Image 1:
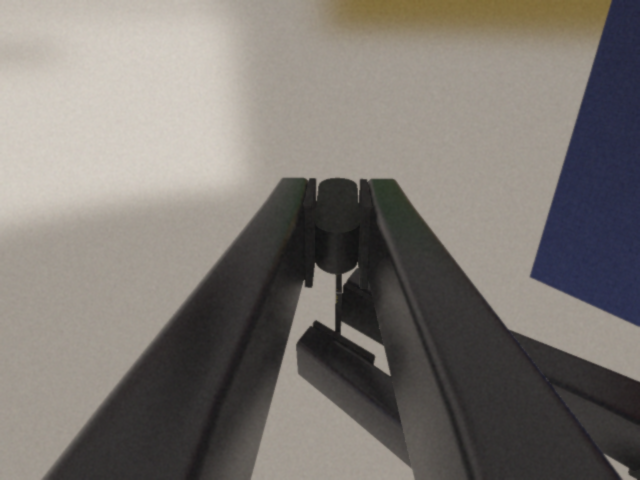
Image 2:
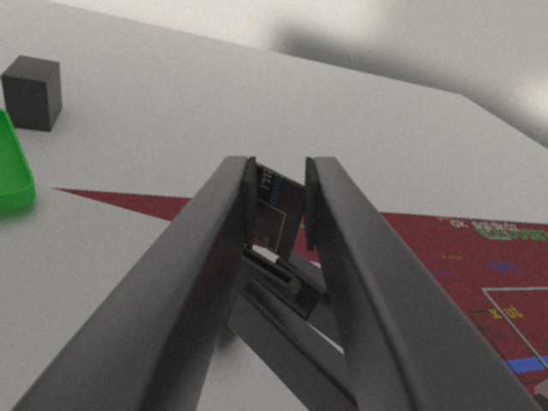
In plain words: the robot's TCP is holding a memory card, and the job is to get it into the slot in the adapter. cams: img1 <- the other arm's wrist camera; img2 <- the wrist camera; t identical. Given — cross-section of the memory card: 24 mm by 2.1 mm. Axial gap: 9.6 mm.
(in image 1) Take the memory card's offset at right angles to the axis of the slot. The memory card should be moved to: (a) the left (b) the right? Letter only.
a
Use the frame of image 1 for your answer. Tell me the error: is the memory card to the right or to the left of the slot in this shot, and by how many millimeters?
To the right, 0.9 millimeters
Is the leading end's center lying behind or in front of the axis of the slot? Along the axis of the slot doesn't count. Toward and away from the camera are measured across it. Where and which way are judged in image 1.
behind
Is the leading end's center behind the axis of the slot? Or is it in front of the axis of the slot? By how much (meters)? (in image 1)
0.0019 m behind
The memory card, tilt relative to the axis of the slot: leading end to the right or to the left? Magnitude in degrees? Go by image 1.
0.2° left
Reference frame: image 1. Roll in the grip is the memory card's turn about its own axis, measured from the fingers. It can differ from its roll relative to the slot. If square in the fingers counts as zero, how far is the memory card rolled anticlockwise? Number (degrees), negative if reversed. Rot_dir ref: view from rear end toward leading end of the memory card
-32.8
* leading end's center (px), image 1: (338, 266)
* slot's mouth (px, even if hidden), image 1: (336, 245)
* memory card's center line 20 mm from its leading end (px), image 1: (338, 310)
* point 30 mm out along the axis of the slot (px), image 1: (335, 314)
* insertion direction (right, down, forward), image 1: [-0.01, -0.84, -0.55]
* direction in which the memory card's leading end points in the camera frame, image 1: [-0.01, -0.84, -0.55]
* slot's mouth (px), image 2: (263, 264)
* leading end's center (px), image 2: (263, 245)
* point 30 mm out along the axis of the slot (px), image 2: (278, 203)
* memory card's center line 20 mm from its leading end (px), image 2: (272, 203)
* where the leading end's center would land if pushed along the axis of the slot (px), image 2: (258, 263)
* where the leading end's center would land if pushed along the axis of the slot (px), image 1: (339, 242)
